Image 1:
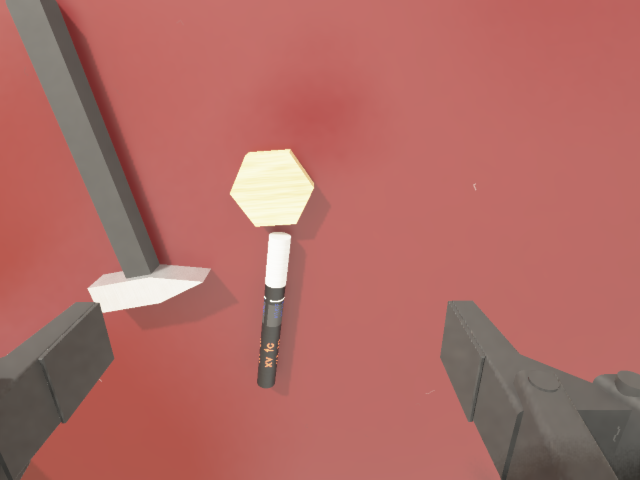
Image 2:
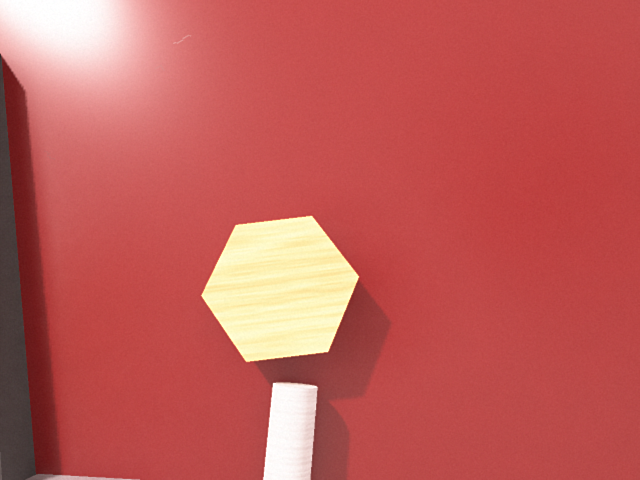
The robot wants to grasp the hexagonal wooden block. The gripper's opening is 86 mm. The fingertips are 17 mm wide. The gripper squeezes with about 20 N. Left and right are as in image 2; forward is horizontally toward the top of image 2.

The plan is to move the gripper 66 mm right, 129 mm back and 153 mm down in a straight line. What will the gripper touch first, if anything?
Nothing
